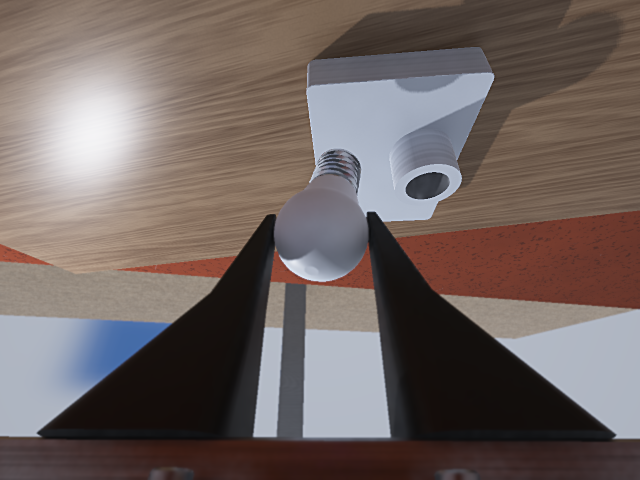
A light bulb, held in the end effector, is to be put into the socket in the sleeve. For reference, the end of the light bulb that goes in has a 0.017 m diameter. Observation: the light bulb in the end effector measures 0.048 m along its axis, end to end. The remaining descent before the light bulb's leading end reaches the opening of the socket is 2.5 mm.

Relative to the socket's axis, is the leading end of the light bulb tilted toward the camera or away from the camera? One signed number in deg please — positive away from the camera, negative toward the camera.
16
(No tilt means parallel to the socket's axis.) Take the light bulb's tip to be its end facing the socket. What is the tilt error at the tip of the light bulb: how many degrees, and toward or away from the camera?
16° away from the camera
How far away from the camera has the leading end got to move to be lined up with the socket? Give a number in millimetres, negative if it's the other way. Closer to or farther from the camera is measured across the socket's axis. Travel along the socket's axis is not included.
24.0
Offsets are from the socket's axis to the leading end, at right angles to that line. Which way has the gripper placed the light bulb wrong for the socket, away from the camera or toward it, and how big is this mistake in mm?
Toward the camera, 24.0 mm.
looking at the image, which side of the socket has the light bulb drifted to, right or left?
left
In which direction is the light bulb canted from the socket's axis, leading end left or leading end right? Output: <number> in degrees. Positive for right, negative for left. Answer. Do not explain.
7
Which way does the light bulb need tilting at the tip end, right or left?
Left
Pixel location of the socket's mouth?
[427, 186]
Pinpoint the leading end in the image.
[339, 167]
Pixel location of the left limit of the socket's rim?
[405, 190]
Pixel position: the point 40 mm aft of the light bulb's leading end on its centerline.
[317, 247]
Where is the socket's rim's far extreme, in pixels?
[426, 198]
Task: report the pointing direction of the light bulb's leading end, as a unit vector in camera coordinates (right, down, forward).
[0.19, -0.72, 0.66]
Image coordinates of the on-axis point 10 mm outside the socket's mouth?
[431, 206]
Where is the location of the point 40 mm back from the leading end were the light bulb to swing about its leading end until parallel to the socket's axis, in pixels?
[343, 266]
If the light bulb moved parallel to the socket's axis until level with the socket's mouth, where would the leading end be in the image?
[338, 162]
